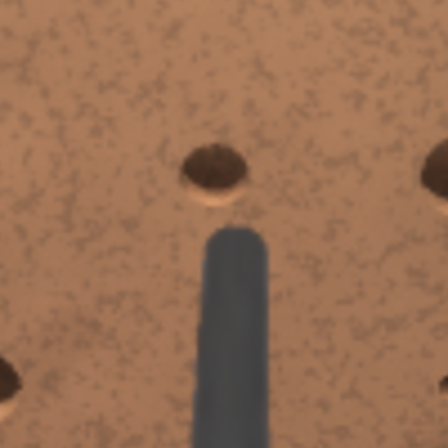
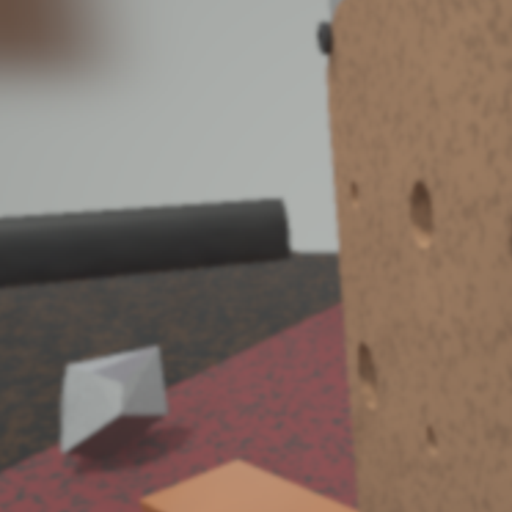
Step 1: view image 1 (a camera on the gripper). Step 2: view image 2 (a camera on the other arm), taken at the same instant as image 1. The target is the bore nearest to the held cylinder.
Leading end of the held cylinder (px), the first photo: [235, 253]
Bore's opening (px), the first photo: [214, 175]
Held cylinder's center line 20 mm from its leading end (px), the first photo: [232, 349]
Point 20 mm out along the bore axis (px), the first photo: [213, 251]
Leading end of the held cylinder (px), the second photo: [284, 228]
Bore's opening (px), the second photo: [421, 214]
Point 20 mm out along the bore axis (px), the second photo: [282, 225]
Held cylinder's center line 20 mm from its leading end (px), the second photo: [118, 243]
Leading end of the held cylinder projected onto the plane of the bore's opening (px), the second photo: [428, 217]
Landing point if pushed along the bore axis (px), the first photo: [234, 176]

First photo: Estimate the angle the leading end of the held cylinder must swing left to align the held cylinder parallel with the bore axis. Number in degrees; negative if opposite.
1

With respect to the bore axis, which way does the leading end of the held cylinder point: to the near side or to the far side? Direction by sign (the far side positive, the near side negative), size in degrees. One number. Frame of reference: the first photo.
0

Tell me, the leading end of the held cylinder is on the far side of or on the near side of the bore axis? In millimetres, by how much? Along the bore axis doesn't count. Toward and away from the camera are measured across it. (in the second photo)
2.8 mm to the near side
